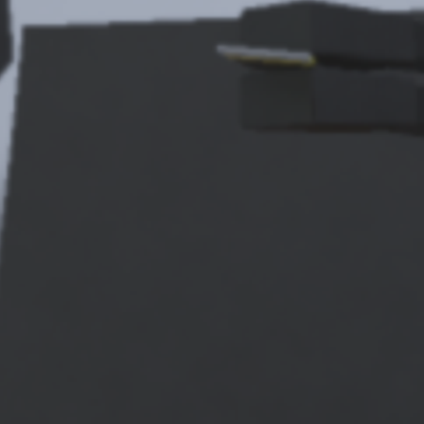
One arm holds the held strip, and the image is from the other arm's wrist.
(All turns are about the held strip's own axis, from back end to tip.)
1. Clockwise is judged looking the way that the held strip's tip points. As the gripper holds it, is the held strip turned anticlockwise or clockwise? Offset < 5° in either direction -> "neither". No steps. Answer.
anticlockwise
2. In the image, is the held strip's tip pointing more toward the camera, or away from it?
toward
